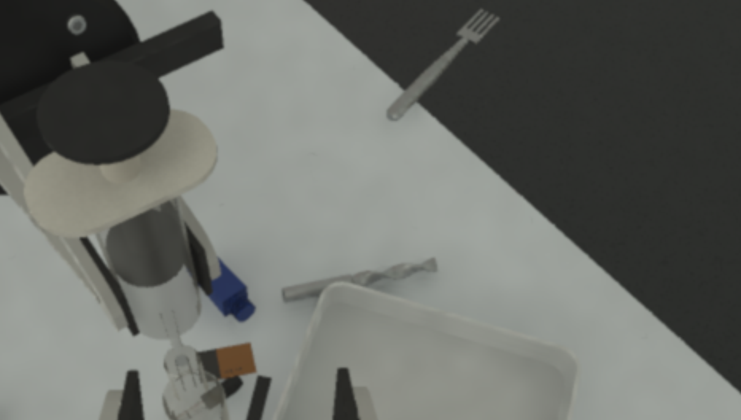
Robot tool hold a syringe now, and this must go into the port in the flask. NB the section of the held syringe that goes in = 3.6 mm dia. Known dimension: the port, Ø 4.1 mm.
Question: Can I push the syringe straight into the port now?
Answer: Yes. It's lined up and straight, so push it straight in.
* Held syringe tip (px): (177, 346)
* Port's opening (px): (181, 360)
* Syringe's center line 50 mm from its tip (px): (145, 243)
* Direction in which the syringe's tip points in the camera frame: [0.01, 0.43, 0.90]
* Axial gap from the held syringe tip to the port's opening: 9 mm
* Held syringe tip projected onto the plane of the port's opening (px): (181, 360)
